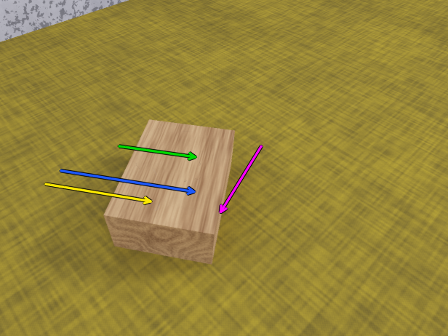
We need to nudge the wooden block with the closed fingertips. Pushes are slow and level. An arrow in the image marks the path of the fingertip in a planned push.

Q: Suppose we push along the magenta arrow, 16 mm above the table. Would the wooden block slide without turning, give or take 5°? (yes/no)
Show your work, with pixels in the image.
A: The push goes from [261, 146] to [220, 211].
In the image, it goes mostly down.
The center of mass is at [177, 185].
The push's line passes right of the center of mass.
Pushing down, right of the center of mass, turns it clockwise.
Answer: no
